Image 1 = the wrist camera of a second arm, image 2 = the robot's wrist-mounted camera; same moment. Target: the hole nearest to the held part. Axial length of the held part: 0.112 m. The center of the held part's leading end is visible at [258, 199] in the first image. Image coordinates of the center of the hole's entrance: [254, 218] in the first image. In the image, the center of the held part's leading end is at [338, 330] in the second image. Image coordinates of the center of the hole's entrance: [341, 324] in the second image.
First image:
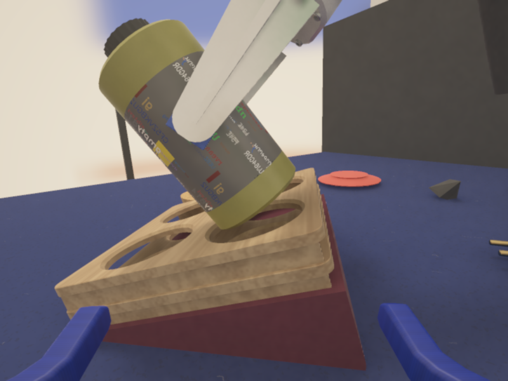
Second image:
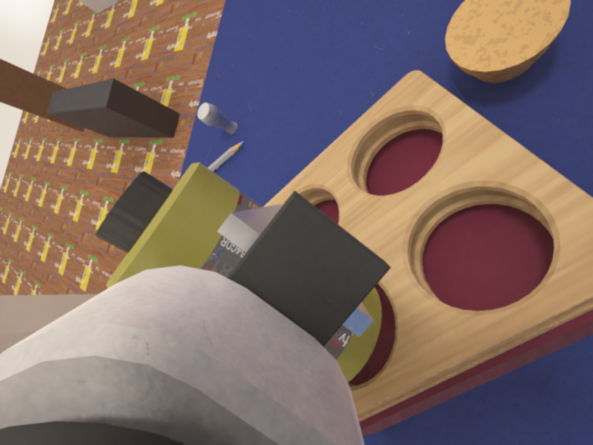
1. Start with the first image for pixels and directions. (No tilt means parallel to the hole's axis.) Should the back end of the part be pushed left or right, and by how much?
Right, 21°
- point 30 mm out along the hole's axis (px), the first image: [238, 171]
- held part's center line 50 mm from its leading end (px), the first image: [203, 132]
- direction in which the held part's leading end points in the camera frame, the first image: [0.63, 0.76, 0.17]
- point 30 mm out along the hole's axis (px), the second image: [306, 315]
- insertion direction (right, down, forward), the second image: [0.65, 0.37, 0.67]
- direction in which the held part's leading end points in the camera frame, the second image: [0.76, 0.54, 0.36]
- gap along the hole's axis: 10 mm
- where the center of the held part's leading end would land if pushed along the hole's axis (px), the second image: [349, 333]
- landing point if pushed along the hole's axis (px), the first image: [263, 214]
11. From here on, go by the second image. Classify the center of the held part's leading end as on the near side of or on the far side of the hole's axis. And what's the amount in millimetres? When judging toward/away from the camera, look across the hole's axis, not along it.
near side, 5 mm
